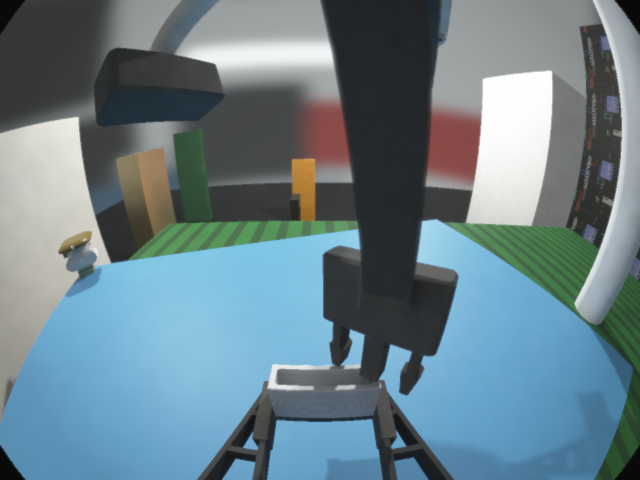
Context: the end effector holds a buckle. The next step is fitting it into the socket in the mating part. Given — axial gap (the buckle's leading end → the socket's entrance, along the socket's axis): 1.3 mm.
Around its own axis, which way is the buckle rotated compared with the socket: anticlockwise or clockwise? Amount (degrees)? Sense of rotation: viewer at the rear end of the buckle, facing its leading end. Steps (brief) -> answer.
Across its leading end, its midline runs from [336, 358] to [411, 389]
Matched to the socket, that would run from [328, 376] to [412, 369]
So it's rolled about 37° clockwise
Final answer: clockwise, 37°

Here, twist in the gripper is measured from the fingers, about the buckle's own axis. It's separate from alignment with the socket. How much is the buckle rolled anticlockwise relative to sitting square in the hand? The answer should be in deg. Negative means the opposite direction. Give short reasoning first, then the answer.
Across its leading end, its midline runs from [336, 358] to [411, 389]
Square in the fingers, that would run from [331, 364] to [413, 381]
So it's rolled about 13° clockwise
Final answer: -13

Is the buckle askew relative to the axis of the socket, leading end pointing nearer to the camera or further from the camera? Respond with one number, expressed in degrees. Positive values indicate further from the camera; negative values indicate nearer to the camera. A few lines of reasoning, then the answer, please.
Leading end at [371, 373]
20 mm back along its center line: [379, 332]
If it were straight, that would be at [379, 333]
The difference has a component of 1.9 px further from the camera
At about 2.16 px/mm, that's 1.9 / 2.16 = 0.9 mm
Its rear end leans asin(0.9 / 20) = 3° that way, so its leading end points nearer to the camera
Final answer: -3
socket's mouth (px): [324, 377]
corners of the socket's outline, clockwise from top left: [277, 368], [371, 367], [374, 383], [274, 384]
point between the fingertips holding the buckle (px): [389, 288]
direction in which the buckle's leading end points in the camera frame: [0.01, 0.95, 0.30]
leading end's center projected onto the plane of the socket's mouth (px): [371, 376]
